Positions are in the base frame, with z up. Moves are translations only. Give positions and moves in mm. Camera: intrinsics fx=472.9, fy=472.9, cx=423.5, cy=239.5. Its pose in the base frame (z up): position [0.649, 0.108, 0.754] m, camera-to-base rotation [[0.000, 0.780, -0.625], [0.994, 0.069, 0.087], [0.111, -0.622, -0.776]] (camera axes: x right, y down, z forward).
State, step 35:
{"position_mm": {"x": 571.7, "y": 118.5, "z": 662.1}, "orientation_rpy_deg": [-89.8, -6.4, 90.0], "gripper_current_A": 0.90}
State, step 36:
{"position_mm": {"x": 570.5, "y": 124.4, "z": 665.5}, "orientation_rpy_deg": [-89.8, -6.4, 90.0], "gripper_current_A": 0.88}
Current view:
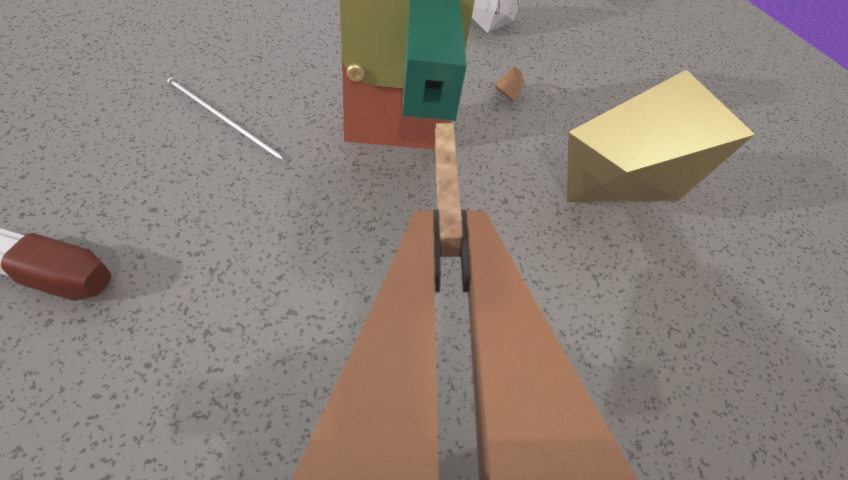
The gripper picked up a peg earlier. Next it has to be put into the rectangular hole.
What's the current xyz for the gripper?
{"x": 570.5, "y": 124.4, "z": 665.5}

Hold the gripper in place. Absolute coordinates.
{"x": 570.5, "y": 124.4, "z": 665.5}

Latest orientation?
[-89.8, -6.4, 90.0]
